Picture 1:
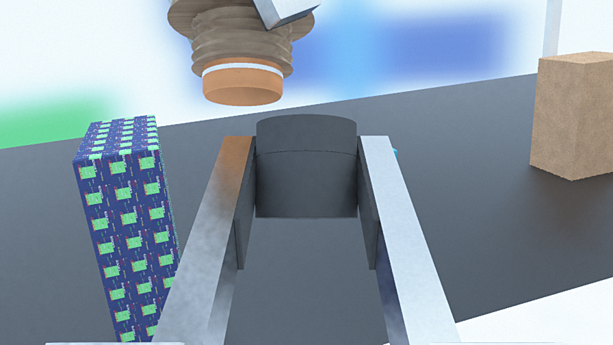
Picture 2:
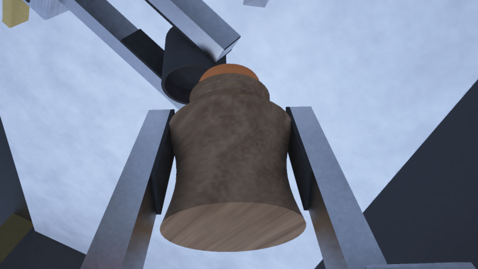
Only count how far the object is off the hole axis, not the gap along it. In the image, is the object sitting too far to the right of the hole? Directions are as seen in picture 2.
Yes
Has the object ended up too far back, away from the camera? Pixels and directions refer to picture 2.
No
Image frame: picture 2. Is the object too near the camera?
Yes
